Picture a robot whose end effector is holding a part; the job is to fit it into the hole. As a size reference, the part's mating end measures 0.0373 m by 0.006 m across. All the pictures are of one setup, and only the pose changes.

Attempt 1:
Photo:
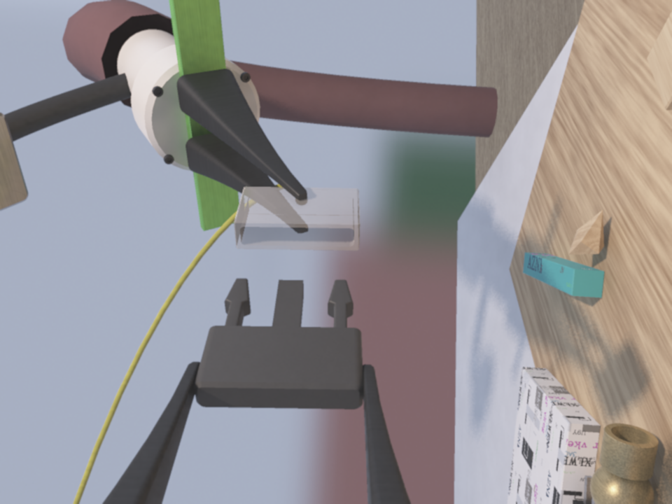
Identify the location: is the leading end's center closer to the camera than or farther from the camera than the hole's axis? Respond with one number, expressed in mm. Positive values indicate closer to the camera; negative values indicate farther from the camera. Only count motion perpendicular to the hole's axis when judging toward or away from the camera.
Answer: 0
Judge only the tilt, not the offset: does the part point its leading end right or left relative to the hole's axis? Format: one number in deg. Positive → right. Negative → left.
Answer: 0.0
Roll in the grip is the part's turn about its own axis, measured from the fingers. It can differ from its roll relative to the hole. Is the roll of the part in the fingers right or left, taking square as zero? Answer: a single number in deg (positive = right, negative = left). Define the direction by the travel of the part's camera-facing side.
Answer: 0.0
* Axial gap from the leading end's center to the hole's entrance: 28 mm

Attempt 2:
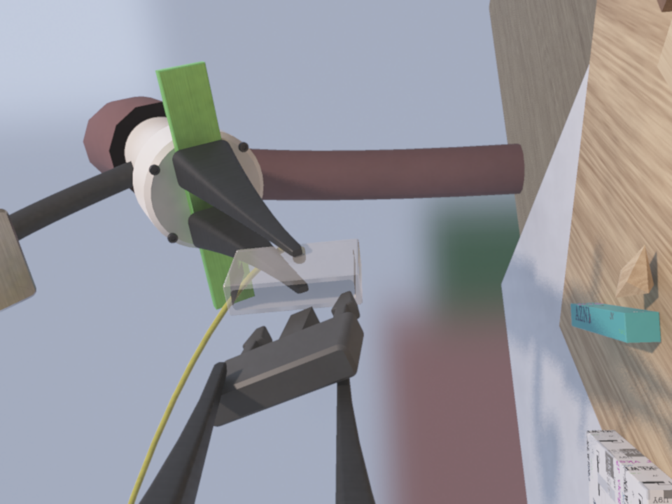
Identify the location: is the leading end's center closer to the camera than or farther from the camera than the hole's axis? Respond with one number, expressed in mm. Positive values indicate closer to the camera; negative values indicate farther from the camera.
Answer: -6
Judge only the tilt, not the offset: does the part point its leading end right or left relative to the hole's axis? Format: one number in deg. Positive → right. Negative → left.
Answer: +6.9
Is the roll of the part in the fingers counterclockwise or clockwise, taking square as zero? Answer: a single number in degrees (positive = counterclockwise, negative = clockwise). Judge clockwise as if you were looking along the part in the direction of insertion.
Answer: +26.3
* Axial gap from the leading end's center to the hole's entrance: 3 mm

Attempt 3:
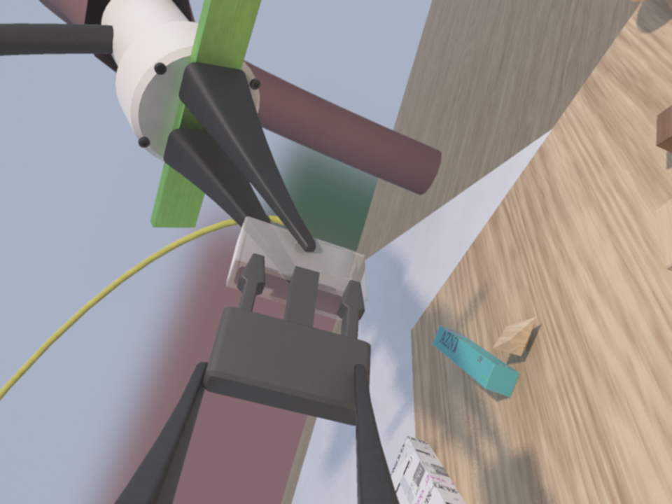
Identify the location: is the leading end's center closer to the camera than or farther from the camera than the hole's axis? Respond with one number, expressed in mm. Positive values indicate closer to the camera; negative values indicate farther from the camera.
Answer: +8
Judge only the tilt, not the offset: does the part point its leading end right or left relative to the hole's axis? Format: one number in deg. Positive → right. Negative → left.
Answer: +2.8
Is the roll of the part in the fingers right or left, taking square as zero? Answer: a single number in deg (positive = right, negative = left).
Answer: +17.1
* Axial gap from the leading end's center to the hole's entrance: 1 mm

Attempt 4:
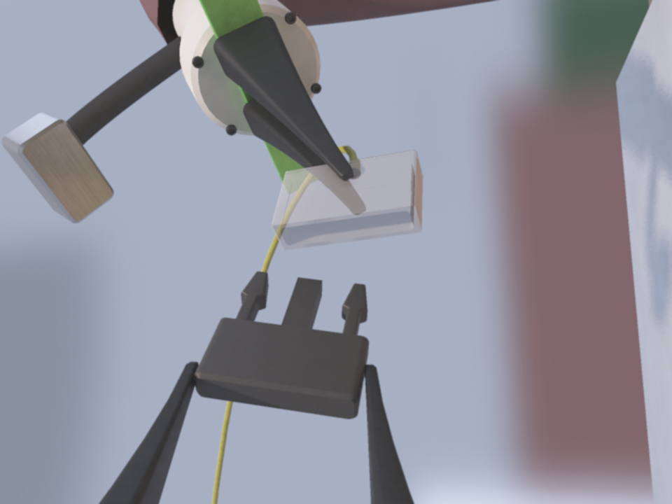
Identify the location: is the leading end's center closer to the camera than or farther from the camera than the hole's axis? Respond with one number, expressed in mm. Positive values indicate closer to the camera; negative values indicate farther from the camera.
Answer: -19
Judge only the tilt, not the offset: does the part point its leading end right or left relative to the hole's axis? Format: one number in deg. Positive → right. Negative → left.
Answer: +4.4
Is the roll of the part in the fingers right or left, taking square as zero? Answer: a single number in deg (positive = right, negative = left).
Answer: +0.7
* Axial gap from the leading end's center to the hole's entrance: 7 mm

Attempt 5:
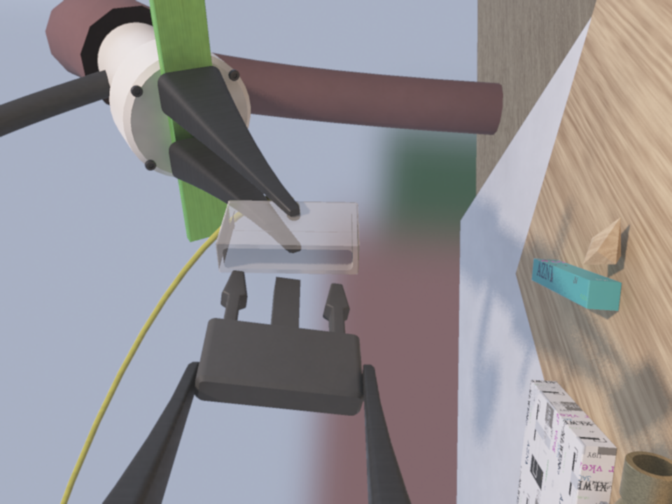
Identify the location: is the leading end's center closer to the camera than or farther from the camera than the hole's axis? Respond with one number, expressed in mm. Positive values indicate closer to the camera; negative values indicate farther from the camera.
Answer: -7
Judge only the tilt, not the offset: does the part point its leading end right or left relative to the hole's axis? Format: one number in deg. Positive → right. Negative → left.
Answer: -2.2
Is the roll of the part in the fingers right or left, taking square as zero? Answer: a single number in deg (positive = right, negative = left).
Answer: +10.1
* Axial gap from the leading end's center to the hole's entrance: 3 mm

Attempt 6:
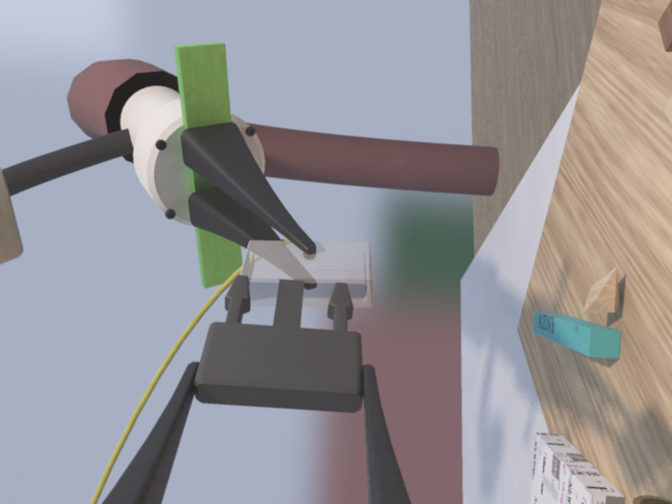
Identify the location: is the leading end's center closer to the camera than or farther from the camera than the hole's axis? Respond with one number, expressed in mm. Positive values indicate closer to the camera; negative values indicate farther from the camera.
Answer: +7
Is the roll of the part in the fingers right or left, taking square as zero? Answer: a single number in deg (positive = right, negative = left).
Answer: +4.2
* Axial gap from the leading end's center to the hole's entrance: 8 mm
